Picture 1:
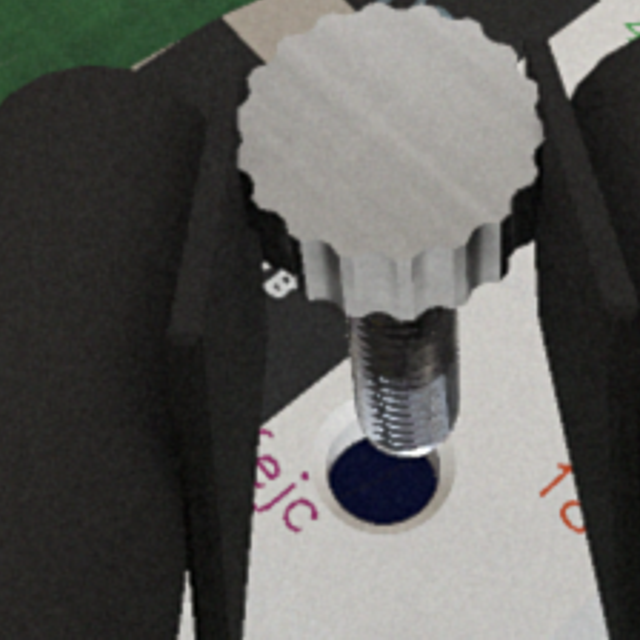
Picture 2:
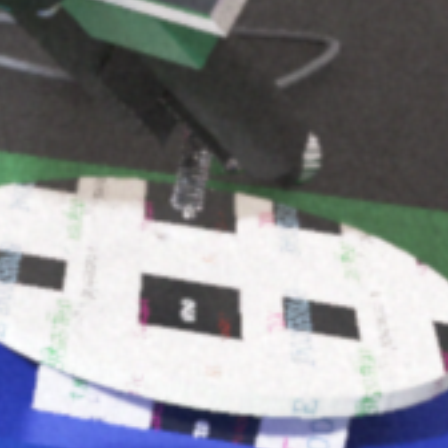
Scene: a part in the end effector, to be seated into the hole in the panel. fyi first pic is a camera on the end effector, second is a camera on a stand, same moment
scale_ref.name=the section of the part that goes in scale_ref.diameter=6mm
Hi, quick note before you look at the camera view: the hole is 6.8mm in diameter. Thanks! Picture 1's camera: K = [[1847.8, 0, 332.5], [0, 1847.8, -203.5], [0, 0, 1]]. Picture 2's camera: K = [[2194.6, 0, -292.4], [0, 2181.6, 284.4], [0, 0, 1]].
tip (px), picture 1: (407, 408)
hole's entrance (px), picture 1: (383, 462)
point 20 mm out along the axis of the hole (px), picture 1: (387, 297)
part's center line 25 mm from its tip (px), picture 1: (390, 147)
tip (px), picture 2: (186, 205)
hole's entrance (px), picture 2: (174, 236)
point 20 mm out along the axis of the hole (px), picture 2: (193, 142)
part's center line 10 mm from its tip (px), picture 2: (195, 157)
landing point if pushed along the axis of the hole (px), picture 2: (180, 238)
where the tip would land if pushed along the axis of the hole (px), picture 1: (405, 461)

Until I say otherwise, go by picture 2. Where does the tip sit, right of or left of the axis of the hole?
right

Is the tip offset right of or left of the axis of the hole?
right

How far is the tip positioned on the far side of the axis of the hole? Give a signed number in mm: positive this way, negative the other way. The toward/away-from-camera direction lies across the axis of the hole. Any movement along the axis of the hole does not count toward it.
-0.8

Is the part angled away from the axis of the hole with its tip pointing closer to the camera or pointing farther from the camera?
closer

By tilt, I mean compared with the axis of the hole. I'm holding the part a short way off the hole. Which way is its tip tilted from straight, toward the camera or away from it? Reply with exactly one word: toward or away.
toward

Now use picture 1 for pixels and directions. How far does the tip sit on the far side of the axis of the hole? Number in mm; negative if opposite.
0.1

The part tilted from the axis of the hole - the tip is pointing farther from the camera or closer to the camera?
closer

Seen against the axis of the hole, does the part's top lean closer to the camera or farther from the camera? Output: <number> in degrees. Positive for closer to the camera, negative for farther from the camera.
-3
